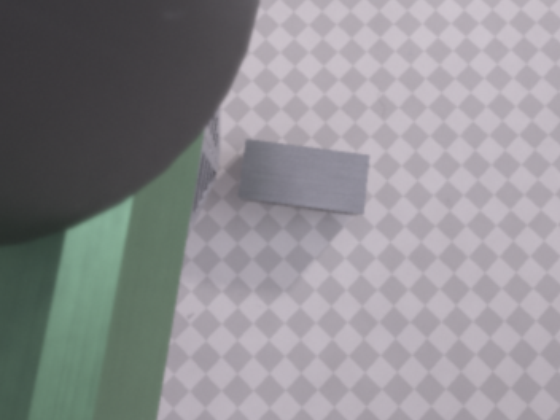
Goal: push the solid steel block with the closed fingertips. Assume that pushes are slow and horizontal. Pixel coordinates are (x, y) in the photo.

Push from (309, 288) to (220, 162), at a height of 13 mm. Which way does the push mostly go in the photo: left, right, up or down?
up

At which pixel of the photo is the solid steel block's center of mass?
(302, 178)

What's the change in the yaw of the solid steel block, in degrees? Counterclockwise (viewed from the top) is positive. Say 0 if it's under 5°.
-31
